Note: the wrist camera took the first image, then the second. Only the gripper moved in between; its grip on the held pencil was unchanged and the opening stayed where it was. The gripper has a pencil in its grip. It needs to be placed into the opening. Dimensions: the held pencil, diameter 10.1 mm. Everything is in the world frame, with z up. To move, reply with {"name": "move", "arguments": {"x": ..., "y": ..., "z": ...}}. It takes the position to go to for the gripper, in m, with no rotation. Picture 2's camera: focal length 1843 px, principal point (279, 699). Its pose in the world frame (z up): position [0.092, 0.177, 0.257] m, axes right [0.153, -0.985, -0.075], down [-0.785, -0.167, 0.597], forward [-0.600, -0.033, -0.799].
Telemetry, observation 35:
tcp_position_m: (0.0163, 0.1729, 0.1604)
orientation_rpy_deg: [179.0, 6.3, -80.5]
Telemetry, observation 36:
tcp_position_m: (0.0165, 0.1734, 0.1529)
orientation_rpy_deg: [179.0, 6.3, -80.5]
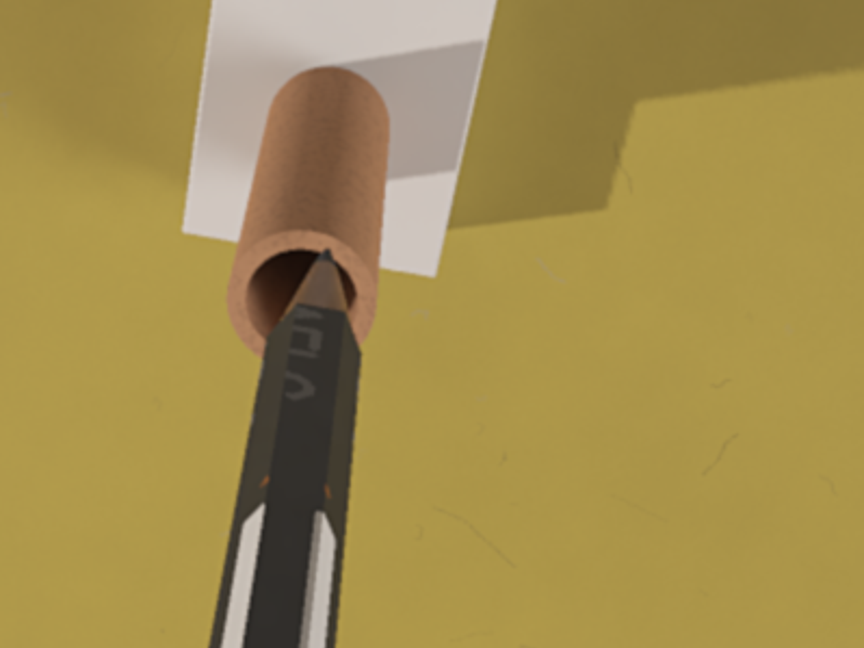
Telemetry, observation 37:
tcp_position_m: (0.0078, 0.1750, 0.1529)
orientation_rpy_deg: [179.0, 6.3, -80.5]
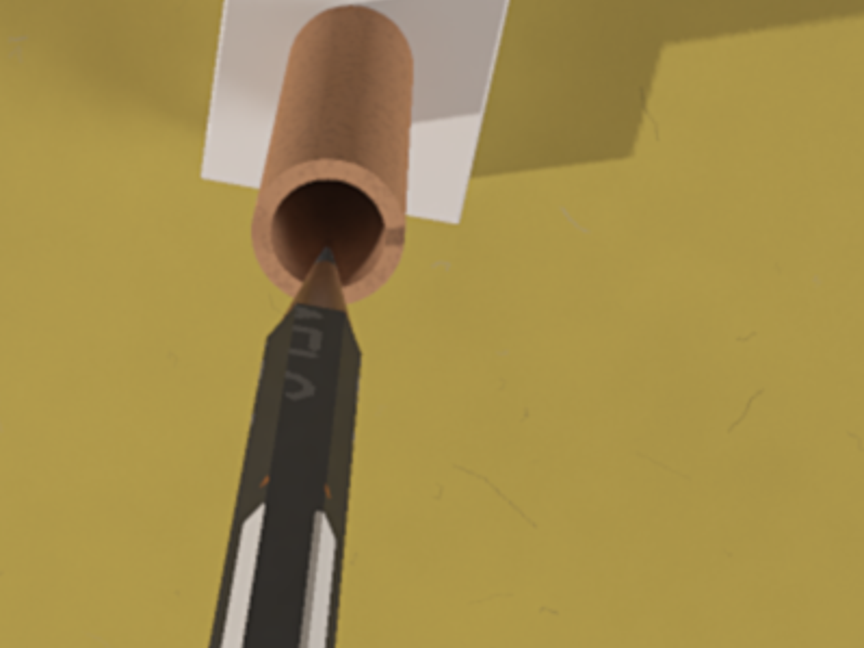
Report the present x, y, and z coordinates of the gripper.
(0.0078, 0.1750, 0.1529)
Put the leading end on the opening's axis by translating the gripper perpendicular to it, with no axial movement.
{"name": "move", "arguments": {"x": 0.0092, "y": 0.1752, "z": 0.1529}}
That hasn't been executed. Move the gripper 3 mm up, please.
{"name": "move", "arguments": {"x": 0.0078, "y": 0.1750, "z": 0.1559}}
